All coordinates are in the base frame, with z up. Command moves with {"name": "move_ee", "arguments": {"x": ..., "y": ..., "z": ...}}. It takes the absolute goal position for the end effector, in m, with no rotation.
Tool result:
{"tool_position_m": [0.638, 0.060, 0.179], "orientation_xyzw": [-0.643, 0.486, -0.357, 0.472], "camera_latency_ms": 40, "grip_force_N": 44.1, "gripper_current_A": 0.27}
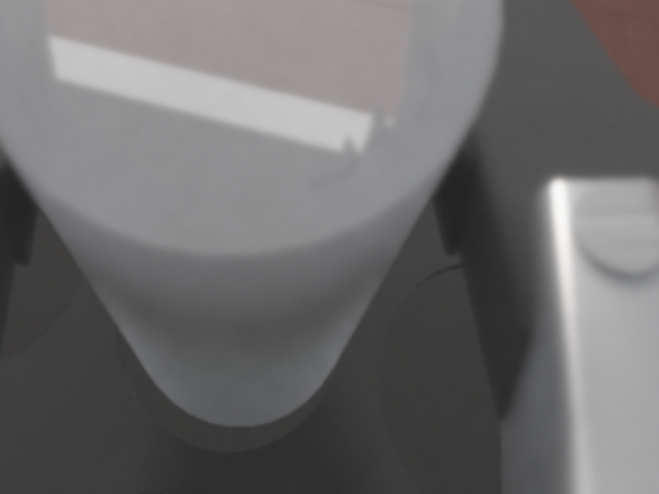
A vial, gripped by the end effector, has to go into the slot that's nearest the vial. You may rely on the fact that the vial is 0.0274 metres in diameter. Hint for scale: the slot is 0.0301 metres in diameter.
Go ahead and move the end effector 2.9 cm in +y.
{"name": "move_ee", "arguments": {"x": 0.638, "y": 0.089, "z": 0.179}}
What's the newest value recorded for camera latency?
40 ms
